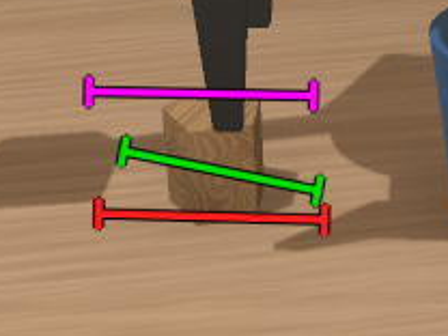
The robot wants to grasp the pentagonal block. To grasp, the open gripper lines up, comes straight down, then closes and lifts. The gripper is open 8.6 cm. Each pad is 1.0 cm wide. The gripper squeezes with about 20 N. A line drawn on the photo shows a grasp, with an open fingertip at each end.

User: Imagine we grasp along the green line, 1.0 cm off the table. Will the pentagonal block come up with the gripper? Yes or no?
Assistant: Yes
